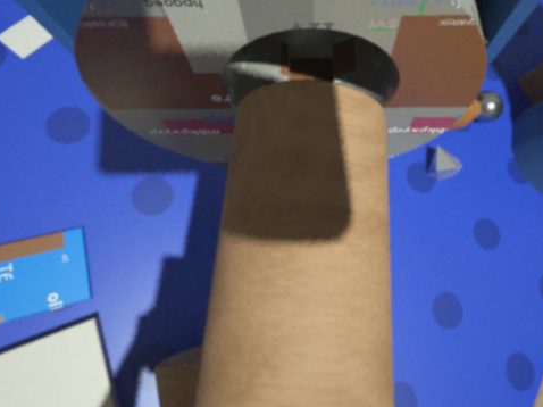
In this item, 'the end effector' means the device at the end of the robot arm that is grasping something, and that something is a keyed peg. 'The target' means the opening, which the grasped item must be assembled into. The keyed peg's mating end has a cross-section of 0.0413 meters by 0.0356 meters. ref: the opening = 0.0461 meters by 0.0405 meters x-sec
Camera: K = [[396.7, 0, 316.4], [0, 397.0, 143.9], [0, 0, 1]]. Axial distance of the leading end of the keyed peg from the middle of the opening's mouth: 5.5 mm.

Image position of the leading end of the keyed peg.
x=311, y=117
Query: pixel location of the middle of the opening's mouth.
x=310, y=88
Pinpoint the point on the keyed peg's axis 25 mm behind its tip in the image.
x=305, y=219
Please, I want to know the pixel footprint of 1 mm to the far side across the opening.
2.3
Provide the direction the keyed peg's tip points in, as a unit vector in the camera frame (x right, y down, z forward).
[0.05, -0.92, 0.40]
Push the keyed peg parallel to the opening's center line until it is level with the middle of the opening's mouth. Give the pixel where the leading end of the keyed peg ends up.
x=311, y=97
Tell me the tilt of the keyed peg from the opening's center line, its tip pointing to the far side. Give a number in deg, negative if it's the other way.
-2
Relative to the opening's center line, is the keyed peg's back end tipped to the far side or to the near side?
far side
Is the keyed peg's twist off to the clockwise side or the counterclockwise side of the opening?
clockwise
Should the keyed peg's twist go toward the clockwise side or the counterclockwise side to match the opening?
counterclockwise
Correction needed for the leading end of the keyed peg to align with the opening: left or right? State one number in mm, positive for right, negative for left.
-0.1
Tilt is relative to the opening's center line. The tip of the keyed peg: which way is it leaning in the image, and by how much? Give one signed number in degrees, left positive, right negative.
-3°
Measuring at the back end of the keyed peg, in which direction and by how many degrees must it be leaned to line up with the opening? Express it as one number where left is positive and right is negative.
-3°
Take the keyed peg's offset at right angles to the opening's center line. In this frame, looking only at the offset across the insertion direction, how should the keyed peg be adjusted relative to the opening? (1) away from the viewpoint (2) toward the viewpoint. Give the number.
2
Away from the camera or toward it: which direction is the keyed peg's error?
Away from the camera.
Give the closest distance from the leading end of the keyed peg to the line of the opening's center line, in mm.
4.1
